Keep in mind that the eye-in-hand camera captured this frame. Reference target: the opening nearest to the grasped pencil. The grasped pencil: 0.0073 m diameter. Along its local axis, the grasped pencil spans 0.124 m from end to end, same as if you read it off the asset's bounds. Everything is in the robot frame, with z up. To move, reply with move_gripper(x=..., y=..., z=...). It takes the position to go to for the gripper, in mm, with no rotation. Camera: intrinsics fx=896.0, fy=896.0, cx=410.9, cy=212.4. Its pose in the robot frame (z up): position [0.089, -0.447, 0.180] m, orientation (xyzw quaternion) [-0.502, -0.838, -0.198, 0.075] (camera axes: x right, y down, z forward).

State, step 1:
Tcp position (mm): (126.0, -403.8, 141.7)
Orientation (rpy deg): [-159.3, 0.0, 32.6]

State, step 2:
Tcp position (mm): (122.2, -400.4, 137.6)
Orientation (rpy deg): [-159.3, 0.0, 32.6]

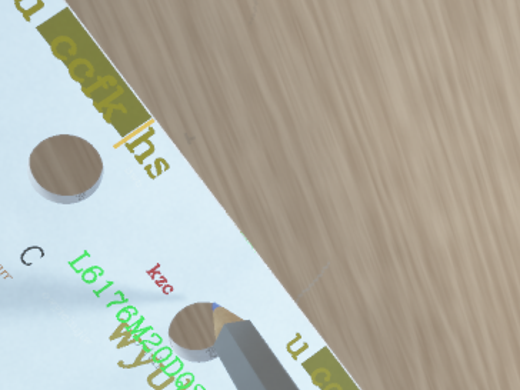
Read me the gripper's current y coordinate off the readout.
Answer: -400.4
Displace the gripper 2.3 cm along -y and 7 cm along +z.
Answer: move_gripper(x=122.2, y=-423.4, z=207.6)
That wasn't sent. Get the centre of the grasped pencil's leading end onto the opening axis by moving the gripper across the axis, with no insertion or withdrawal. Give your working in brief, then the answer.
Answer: Now at (122.2, -400.4, 137.6)
Move by (6.0, 1.2, 0.0)
x: 122.2 + 6.0 = 128.2
y: -400.4 + 1.2 = -399.2
z: 137.6 + 0.0 = 137.6
Answer: move_gripper(x=128.2, y=-399.2, z=137.6)
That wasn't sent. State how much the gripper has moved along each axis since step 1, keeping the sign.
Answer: (-3.8, 3.4, -4.1)
